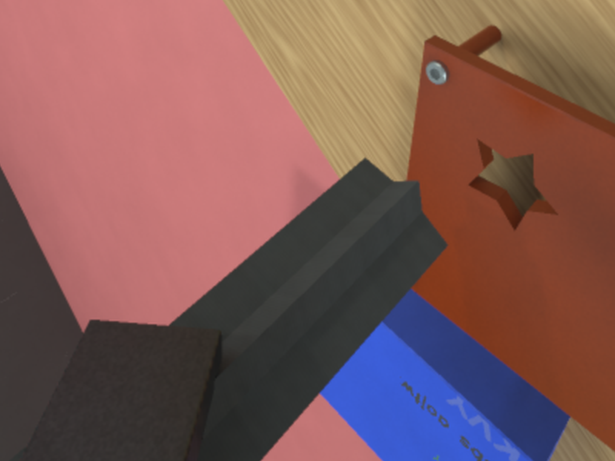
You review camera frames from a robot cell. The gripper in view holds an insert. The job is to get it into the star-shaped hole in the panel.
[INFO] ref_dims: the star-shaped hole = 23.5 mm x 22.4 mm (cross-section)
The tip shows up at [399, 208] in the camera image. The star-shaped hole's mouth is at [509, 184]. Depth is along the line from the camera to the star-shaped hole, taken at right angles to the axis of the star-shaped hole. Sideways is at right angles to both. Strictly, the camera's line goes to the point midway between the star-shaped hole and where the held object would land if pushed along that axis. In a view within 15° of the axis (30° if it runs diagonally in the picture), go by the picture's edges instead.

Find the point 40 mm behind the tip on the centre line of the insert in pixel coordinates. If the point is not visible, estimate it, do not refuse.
[236, 369]

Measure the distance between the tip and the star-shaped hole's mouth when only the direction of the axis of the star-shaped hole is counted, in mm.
28.3 mm

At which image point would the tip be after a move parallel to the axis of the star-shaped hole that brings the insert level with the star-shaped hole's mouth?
[475, 139]

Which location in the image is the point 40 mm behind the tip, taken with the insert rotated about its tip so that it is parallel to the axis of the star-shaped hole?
[235, 354]

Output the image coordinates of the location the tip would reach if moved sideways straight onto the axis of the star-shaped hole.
[436, 262]

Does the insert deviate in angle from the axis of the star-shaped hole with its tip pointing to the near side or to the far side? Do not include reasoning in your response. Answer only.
near side

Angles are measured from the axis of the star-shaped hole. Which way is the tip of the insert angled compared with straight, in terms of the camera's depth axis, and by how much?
Toward the camera, 5.4°

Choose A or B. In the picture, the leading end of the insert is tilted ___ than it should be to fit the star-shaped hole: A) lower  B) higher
B

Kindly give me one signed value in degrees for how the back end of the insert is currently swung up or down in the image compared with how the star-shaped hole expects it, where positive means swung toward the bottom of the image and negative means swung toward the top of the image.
+2.2°

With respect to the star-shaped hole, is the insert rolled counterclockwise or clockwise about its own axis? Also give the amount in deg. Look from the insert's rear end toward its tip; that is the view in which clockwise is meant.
clockwise, 2.7 degrees

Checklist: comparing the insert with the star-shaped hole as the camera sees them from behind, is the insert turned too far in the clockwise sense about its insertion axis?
Yes
